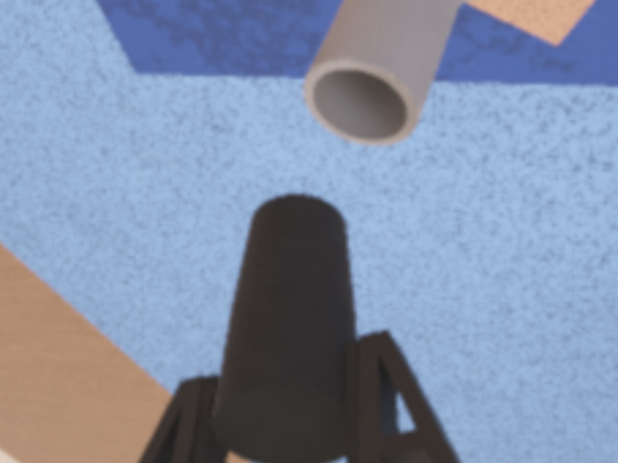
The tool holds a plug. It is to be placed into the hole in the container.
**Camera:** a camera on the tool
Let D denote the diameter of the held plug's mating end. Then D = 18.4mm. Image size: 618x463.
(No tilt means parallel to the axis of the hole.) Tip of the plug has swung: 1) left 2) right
1

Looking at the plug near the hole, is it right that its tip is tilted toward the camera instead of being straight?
No

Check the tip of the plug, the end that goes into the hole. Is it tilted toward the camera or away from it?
Away from it

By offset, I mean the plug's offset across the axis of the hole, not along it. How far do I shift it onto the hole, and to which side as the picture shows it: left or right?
1 mm to the right

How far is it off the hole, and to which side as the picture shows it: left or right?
1 mm to the left

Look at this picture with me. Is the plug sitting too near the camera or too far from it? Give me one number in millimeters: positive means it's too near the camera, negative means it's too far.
+3 mm
